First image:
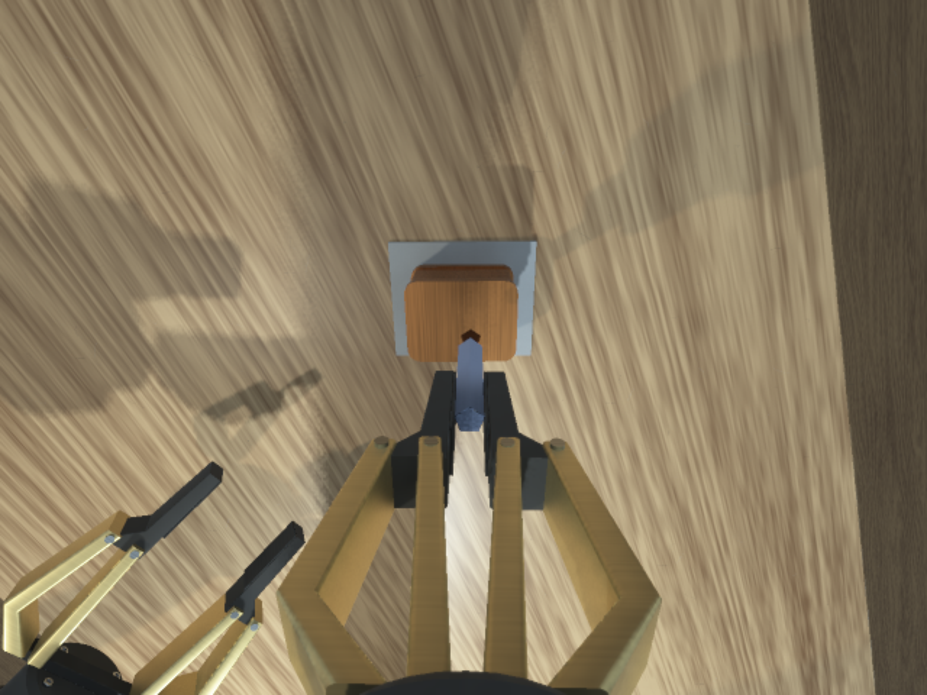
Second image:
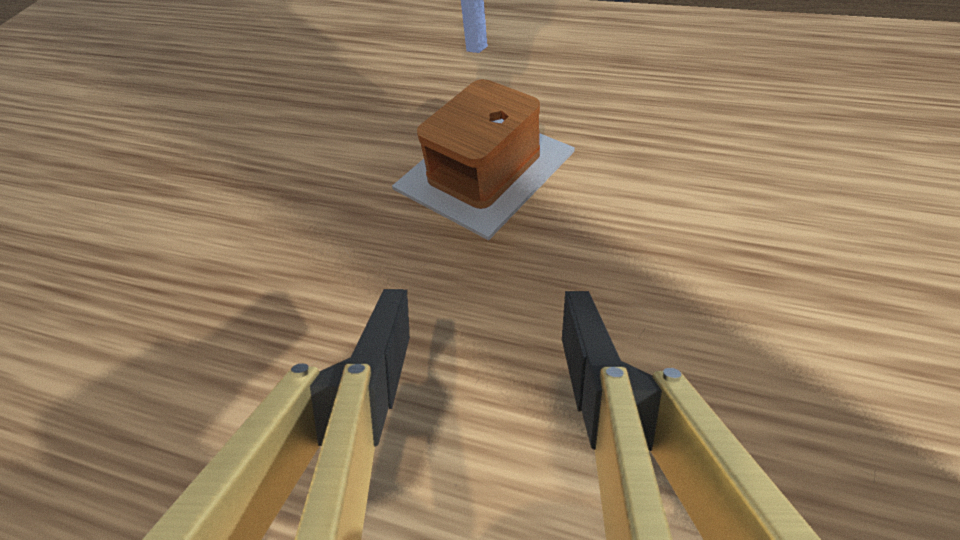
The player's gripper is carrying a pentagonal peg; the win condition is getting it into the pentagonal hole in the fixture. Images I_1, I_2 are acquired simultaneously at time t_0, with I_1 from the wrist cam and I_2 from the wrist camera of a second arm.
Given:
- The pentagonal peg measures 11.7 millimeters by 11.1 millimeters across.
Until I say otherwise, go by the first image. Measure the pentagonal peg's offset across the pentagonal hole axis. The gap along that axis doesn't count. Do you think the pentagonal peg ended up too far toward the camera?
Yes

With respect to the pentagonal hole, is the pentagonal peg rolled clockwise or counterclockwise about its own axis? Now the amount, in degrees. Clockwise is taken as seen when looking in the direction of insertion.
1° clockwise

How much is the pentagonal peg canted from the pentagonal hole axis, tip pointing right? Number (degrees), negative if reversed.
0
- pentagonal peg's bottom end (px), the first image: [470, 348]
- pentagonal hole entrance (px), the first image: [470, 338]
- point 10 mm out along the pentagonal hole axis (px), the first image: [470, 345]
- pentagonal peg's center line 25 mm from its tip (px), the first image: [470, 371]
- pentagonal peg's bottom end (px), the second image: [476, 47]
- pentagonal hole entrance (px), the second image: [498, 116]
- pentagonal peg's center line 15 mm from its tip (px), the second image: [473, 20]
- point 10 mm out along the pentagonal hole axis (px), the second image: [497, 102]
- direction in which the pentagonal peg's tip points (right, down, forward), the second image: [0.09, 0.62, 0.78]
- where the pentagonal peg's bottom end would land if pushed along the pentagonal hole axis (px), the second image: [482, 110]
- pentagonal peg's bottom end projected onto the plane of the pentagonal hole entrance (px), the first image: [470, 320]
